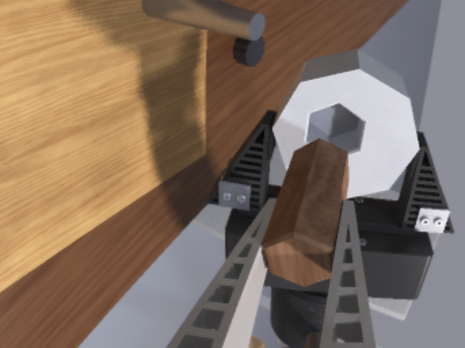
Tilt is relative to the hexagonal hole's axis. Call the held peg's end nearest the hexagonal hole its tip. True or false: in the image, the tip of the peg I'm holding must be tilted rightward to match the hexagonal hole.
False

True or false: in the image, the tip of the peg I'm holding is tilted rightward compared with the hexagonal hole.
True

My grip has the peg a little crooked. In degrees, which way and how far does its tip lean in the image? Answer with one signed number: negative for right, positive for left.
-5°

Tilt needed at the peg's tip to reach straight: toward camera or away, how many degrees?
Away, 4°

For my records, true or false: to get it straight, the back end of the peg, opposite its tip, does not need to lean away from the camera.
True

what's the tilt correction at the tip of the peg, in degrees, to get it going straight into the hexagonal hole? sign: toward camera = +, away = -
-4°

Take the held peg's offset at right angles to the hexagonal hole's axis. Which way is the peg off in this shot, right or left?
It's off to the left.

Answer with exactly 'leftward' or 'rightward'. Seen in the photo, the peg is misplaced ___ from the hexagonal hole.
leftward

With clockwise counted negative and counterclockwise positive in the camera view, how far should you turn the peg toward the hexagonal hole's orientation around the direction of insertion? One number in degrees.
-12°

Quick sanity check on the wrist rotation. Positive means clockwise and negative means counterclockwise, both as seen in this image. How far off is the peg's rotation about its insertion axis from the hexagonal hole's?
-12°

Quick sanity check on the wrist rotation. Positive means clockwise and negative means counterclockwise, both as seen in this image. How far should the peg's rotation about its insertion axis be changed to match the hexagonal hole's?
12°

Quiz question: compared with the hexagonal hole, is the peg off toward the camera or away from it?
Away from it
